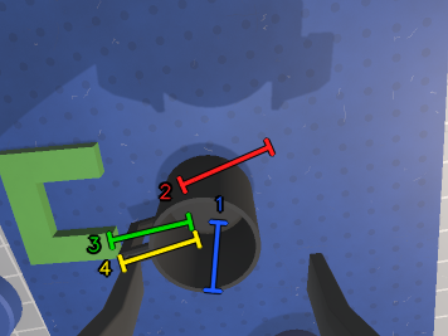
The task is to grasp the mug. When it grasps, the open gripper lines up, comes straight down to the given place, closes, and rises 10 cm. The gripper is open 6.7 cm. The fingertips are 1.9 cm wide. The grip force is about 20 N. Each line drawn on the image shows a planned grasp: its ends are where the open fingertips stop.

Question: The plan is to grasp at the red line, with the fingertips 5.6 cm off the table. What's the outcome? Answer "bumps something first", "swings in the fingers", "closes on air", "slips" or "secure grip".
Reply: bumps something first
